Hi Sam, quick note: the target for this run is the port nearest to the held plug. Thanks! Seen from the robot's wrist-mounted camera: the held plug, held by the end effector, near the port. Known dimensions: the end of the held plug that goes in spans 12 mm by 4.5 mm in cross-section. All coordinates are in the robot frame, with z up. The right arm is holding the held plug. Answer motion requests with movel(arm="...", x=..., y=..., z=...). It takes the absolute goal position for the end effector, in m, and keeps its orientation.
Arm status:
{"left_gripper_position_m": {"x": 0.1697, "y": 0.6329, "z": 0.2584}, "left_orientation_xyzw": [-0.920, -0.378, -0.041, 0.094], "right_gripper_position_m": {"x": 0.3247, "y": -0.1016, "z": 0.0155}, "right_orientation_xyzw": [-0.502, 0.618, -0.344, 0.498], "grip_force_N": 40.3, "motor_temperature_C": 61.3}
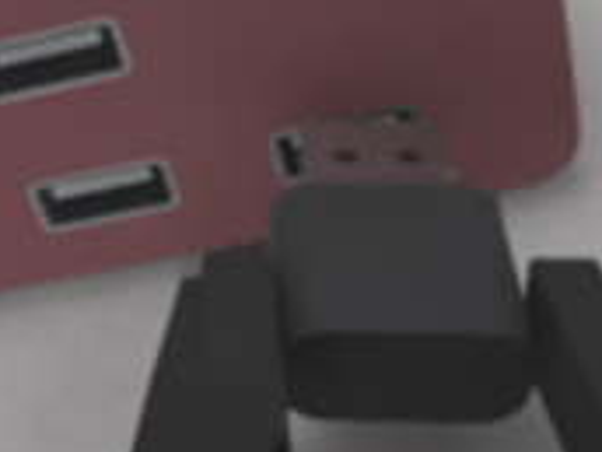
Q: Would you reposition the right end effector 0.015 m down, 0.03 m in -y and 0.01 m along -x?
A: movel(arm="right", x=0.3147, y=-0.1316, z=0.0005)
